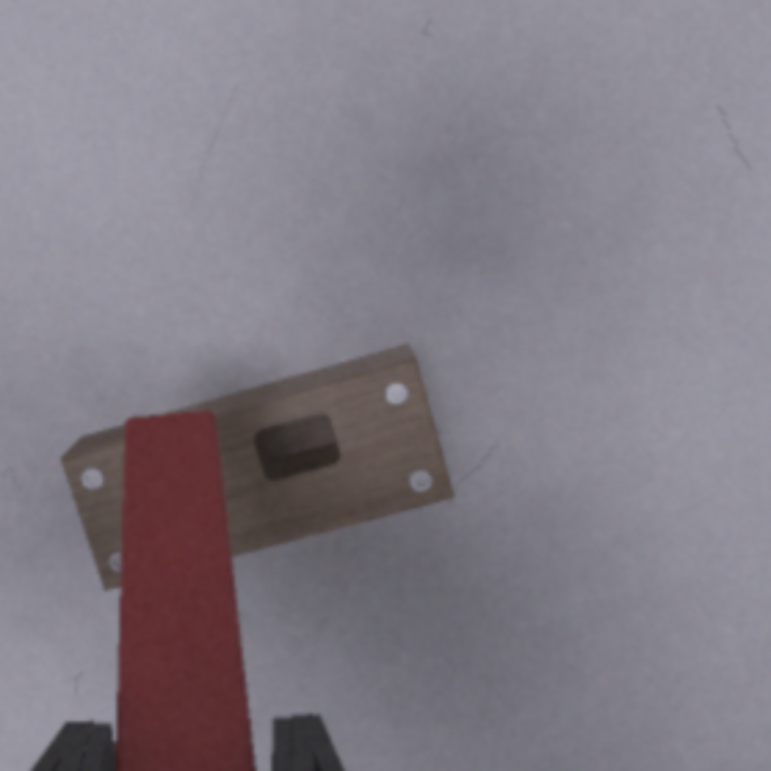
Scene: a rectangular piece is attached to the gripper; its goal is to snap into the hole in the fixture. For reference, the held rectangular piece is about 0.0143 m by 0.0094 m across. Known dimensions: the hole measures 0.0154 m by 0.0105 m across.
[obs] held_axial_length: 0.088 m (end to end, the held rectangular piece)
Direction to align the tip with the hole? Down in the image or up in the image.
Down
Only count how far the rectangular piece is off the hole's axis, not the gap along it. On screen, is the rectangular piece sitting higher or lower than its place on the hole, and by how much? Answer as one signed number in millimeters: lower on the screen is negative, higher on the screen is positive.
+10 mm
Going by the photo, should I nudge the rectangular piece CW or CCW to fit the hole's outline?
Nudge it 14° CCW.
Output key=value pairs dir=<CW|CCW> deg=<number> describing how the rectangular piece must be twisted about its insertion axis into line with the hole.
dir=CCW deg=14
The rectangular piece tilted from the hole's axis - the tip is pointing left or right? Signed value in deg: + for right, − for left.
-9
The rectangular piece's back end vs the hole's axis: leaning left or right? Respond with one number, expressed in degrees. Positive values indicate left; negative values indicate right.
-9
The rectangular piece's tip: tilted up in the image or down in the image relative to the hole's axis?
Up
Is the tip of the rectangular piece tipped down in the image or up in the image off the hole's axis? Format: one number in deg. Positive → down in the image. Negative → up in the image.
-20
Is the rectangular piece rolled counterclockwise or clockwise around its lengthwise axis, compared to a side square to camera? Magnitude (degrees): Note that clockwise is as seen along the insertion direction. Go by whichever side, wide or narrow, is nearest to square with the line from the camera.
3 deg counterclockwise
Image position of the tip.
[172, 438]
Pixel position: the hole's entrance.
[297, 447]
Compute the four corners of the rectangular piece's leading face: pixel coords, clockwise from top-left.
[123, 417], [215, 409], [219, 459], [129, 467]
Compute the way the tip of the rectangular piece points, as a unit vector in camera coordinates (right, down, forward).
[-0.09, -0.49, 0.87]
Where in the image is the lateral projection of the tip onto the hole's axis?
[290, 500]
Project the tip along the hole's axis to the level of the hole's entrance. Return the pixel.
[199, 396]
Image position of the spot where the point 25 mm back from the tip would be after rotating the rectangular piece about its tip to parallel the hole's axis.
[145, 480]
